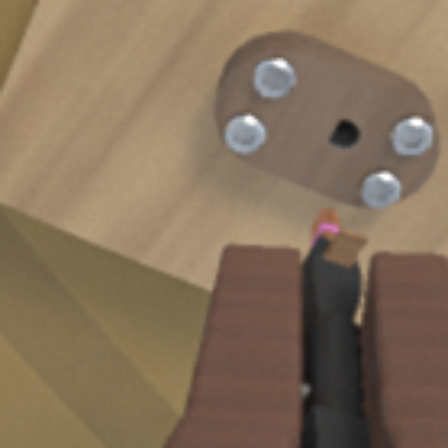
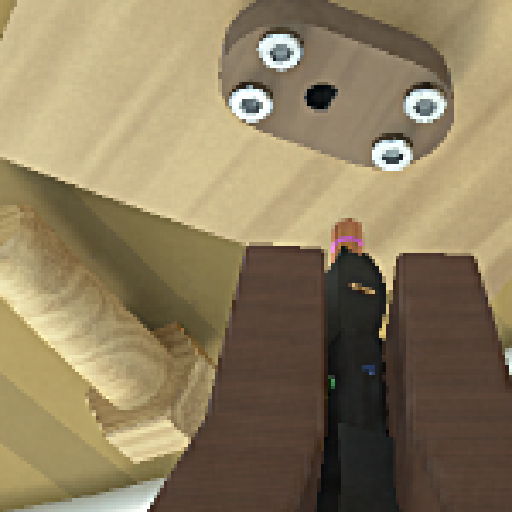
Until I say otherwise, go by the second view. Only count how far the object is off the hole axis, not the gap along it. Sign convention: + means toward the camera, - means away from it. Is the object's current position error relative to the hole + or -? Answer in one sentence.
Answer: The error is -.
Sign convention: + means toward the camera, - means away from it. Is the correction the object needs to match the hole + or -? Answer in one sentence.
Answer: The correction is +.
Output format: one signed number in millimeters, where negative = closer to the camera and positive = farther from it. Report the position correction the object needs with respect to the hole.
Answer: -1
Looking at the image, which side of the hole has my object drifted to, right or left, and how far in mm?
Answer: Right, 3 mm
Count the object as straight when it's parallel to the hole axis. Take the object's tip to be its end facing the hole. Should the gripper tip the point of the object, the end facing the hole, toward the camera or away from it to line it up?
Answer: Toward the camera
